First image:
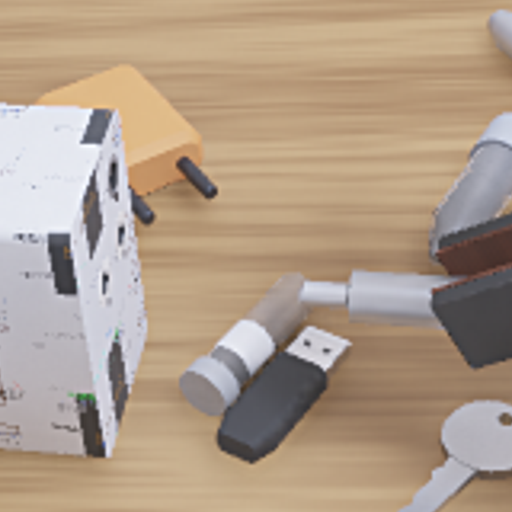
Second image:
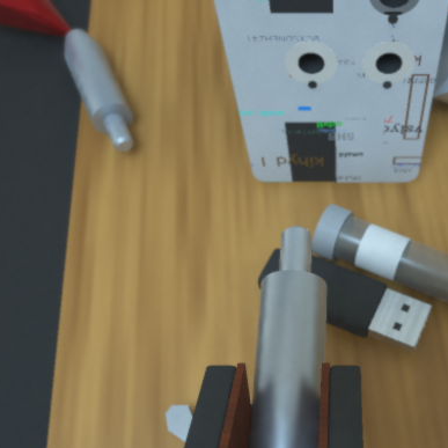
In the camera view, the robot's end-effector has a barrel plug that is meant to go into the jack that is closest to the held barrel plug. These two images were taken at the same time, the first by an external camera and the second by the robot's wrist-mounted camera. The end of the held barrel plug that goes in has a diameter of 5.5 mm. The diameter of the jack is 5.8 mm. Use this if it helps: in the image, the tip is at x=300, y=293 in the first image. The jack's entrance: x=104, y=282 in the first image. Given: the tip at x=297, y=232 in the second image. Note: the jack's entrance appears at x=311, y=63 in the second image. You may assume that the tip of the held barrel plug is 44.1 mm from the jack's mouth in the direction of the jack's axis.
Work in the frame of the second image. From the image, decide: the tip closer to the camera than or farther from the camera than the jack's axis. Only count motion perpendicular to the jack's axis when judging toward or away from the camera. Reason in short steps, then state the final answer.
The second image: tip at x=297, y=232, jack at x=311, y=63
The first image: tip at x=300, y=293, jack at x=104, y=282
Let g be the gap along the axis, d the offset away from the second image's camera, and s the offset to the right in the second image
s ≈ -1.4 mm
In the second image it looks 28.0 mm out along the axis: 0.67 g + 0.74 d + 0.01 s = 28.0
In the first image it looks 42.3 mm out along the axis: 0.97 g + 0.15 d + 0.19 s = 42.3
Solving: g = 44.2 mm, d = -2.2 mm
Final answer: closer

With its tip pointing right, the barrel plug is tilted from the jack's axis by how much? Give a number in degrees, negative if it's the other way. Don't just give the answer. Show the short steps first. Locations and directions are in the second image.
Tip at x=297, y=232
30 mm back along its center line: x=288, y=392
If it were straight, that would be at x=289, y=393
The difference has a component of 1.4 px left
At about 6.36 px/mm, that's 1.4 / 6.36 = 0.2 mm
Its tail end leans asin(0.2 / 30) = 0° that way
Final answer: 0
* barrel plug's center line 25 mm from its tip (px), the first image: x=417, y=300
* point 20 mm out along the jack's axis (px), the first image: x=192, y=288
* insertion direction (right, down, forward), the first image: [-0.98, -0.08, 0.20]
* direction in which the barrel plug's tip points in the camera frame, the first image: [-0.97, -0.08, 0.21]
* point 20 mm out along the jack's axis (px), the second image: x=308, y=135
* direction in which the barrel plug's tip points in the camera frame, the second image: [0.01, -0.90, 0.43]
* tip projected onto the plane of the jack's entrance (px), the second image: x=304, y=55
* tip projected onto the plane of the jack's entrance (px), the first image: x=102, y=279
